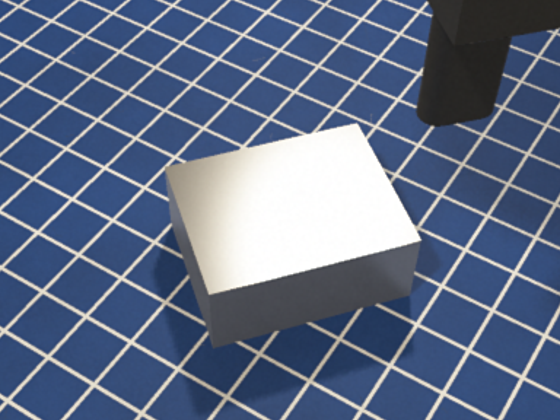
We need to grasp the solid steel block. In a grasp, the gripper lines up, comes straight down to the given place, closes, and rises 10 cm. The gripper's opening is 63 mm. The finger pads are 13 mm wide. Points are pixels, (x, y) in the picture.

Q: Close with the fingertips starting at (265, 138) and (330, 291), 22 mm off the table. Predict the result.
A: It's held firmly, and lifts cleanly.
